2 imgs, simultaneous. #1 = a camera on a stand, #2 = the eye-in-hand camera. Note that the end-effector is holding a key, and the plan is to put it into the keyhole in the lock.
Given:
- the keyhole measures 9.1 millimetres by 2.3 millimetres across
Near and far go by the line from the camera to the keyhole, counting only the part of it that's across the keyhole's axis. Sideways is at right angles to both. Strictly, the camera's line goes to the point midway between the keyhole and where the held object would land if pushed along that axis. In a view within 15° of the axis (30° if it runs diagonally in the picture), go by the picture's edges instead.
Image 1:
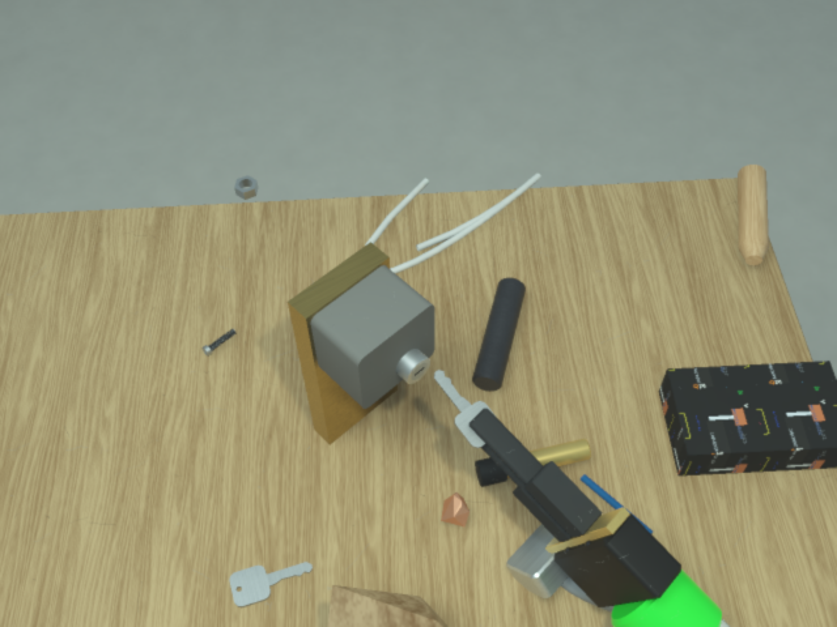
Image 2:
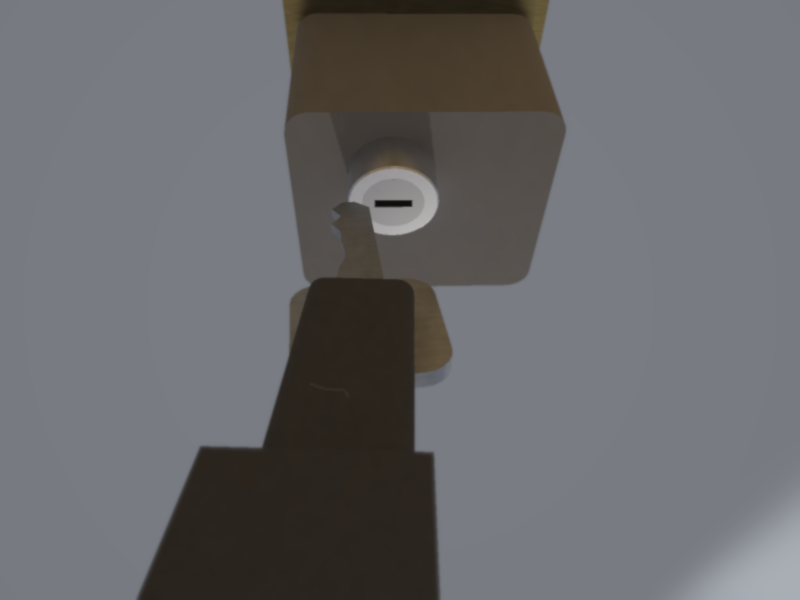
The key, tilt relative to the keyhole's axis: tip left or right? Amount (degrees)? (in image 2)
5.2° left

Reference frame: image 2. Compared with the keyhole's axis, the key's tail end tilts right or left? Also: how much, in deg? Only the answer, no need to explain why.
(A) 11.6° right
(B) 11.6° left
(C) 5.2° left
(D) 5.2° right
D

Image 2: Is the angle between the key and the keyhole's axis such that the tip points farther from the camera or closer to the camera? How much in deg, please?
14.4° farther

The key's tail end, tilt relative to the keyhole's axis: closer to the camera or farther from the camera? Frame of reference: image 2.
Closer

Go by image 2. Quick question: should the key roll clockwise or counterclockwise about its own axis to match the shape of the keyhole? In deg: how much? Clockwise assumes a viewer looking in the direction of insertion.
0.0°

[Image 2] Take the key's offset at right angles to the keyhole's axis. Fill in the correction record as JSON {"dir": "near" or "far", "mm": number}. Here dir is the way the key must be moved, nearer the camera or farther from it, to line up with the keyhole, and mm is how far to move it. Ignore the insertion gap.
{"dir": "far", "mm": 4.6}

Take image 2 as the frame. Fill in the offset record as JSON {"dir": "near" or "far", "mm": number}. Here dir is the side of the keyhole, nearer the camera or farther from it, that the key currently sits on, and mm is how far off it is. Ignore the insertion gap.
{"dir": "near", "mm": 4.6}

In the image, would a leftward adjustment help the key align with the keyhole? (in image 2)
No

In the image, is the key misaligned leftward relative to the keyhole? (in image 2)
Yes
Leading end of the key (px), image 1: [436, 371]
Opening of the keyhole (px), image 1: [419, 371]
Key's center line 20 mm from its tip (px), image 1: [454, 394]
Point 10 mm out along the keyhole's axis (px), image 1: [429, 380]
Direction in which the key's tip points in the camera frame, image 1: [-0.60, -0.76, 0.25]
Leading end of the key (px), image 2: [348, 206]
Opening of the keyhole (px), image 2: [393, 203]
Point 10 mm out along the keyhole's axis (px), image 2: [394, 233]
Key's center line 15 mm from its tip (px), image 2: [353, 239]
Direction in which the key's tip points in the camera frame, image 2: [-0.14, -0.59, 0.80]
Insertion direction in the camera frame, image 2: [-0.04, -0.77, 0.63]
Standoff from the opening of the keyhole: 5.9 mm
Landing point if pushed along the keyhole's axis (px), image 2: [348, 188]
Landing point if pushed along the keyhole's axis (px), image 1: [430, 366]

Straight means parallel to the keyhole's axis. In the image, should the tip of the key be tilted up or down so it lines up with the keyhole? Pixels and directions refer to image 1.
down
